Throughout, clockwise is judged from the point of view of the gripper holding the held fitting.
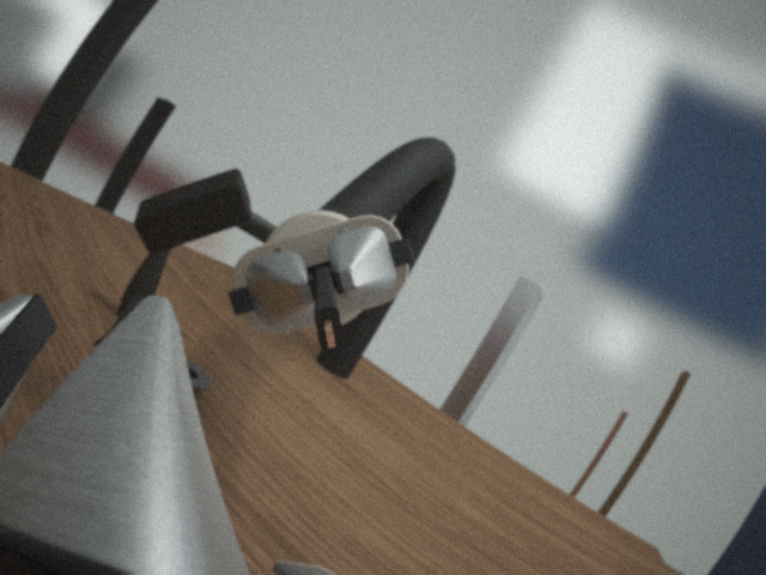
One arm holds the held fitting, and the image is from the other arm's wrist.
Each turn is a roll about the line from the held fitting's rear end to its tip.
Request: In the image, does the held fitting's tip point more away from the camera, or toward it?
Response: toward

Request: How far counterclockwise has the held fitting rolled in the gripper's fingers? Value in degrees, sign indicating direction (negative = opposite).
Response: 7
